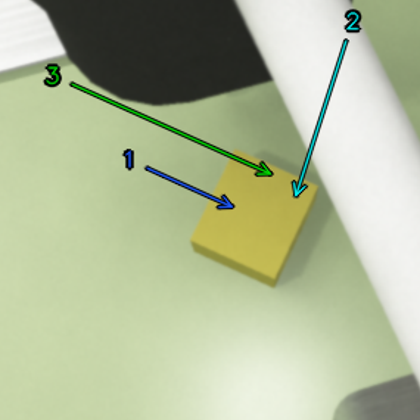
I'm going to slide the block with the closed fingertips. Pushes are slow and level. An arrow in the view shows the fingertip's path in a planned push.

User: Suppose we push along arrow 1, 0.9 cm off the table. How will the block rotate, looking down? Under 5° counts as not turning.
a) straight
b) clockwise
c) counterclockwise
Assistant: a
